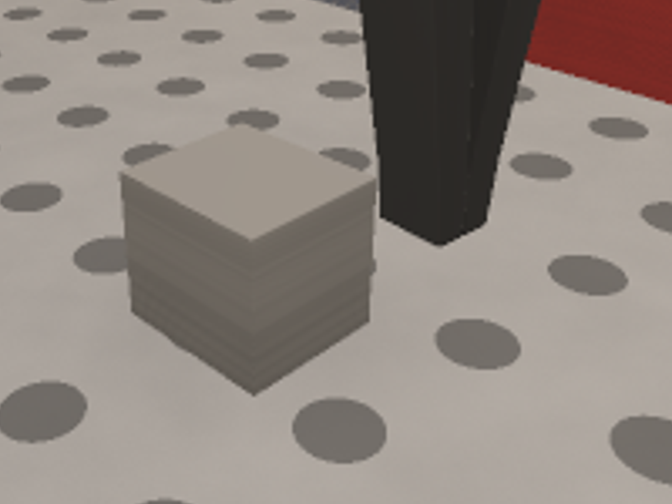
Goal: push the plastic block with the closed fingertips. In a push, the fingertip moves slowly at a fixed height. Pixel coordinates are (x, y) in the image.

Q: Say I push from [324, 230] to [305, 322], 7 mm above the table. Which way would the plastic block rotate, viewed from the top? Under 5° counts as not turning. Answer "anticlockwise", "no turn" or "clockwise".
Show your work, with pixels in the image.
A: In the image, it goes mostly down.
The center of mass is at [247, 249]. Projected to the push's height, it's at [248, 299].
The push's line passes right of the center of mass.
Pushing down, right of the center of mass, turns it clockwise.
Answer: clockwise
